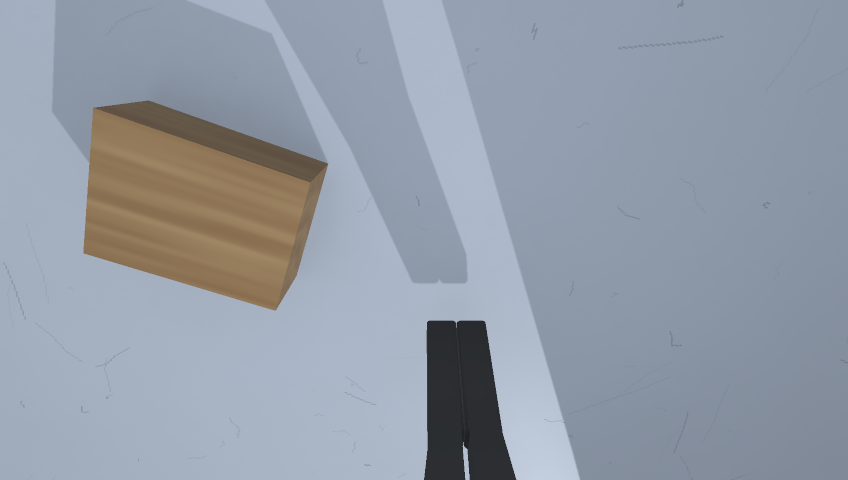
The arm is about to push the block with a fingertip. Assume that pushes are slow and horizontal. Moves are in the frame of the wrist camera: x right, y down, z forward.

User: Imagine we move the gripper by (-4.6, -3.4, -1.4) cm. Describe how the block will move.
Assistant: It slides, and turns counterclockwise by about 15° (seen from above).

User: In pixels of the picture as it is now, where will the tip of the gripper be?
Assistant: (282, 208)

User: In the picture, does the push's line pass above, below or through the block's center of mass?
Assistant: Above it
